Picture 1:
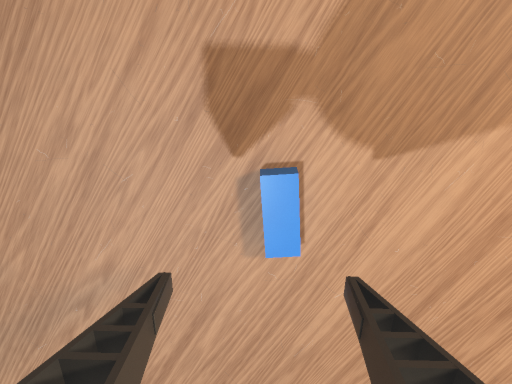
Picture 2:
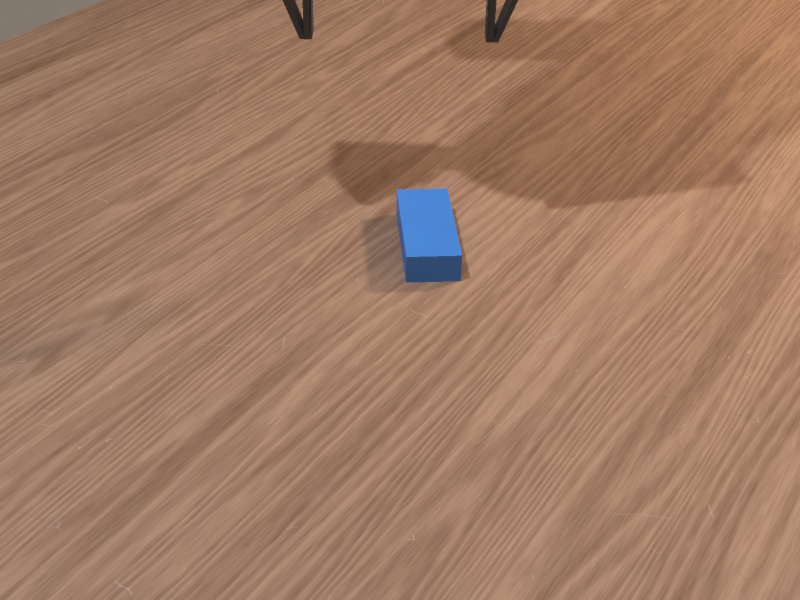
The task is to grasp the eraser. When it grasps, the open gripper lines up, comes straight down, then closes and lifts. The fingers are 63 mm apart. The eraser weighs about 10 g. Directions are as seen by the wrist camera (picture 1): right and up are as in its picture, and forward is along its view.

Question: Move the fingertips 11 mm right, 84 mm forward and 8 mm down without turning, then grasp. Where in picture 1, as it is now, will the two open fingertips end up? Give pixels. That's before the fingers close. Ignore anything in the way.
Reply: (223, 258) and (326, 260)

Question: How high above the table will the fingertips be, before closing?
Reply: 9 mm

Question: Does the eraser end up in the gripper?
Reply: No

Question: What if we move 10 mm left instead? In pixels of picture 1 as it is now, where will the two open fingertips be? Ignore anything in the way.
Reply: (145, 281) and (318, 285)

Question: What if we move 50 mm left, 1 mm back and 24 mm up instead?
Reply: (34, 215) and (207, 219)
